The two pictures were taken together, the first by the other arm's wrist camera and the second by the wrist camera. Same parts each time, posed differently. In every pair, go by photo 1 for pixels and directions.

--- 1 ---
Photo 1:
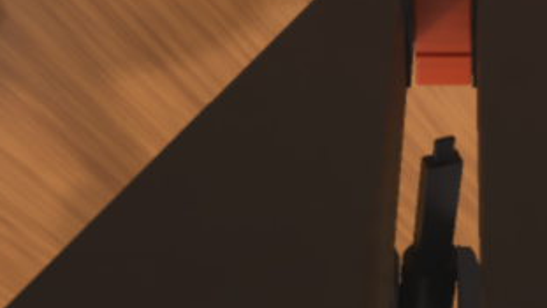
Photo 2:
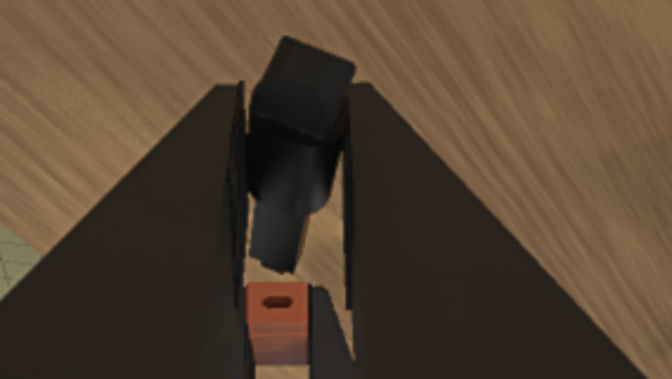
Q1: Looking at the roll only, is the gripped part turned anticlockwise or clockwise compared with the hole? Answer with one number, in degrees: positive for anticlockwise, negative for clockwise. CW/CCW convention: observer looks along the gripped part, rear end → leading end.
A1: -23
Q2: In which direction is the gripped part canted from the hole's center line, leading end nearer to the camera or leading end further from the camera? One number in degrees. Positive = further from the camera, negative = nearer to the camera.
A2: -1
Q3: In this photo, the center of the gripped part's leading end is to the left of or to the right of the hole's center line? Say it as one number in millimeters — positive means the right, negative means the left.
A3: 0.0

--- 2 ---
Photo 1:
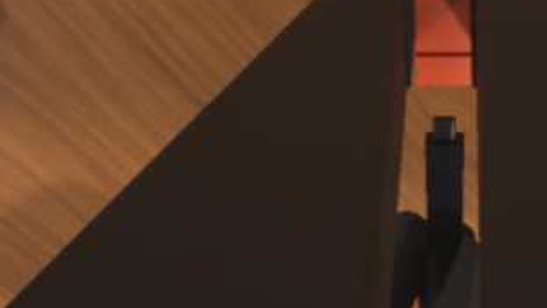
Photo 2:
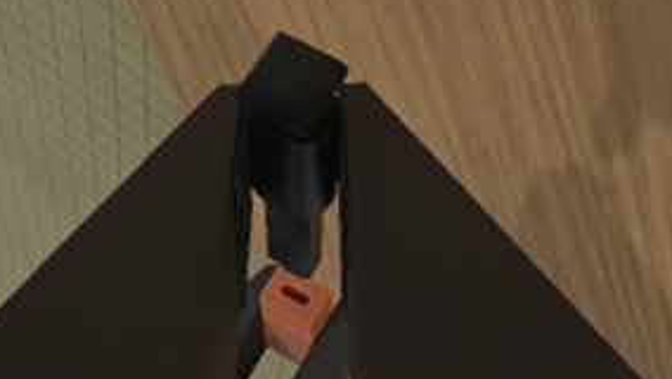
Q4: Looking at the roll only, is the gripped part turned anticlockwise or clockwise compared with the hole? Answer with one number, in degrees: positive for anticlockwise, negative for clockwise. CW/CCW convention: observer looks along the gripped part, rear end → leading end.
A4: 0
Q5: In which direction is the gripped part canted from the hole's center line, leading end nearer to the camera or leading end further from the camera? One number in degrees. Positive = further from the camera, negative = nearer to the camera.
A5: -1
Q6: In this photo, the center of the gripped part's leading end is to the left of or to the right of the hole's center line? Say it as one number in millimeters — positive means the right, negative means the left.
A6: 0.0
